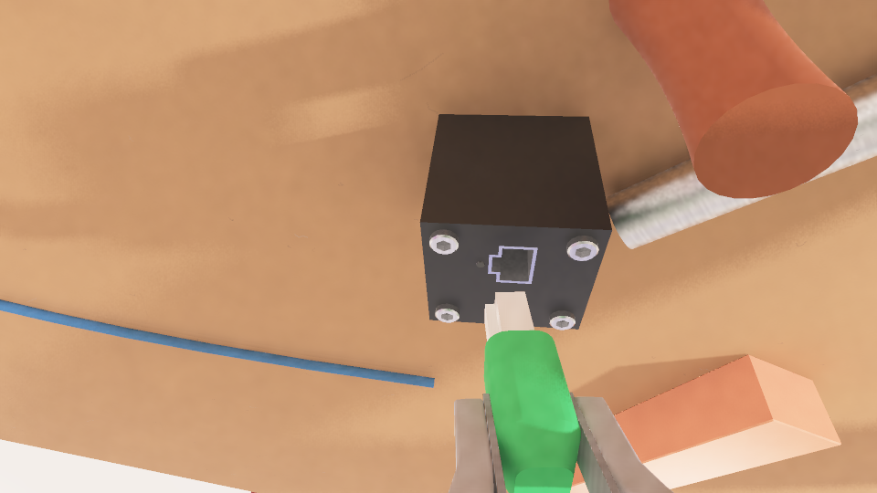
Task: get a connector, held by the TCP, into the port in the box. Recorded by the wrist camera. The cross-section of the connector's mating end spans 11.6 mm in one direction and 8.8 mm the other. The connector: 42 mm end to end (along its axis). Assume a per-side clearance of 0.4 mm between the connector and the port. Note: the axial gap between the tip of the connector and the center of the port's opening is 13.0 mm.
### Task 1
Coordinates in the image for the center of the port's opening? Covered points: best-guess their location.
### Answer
(515, 265)
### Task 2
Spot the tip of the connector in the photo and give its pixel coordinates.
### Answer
(508, 311)
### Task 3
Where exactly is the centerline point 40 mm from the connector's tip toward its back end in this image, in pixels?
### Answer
(540, 477)
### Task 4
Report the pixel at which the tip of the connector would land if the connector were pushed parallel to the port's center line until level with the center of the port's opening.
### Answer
(508, 267)
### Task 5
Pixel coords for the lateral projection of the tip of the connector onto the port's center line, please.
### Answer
(516, 309)
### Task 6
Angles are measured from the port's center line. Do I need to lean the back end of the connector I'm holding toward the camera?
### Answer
No.
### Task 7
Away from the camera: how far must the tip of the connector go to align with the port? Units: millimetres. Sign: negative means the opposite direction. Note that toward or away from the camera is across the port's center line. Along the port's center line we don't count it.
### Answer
-0.7
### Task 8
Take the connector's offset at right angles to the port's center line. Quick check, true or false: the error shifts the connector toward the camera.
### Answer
False
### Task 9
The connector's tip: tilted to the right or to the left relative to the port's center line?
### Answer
Left
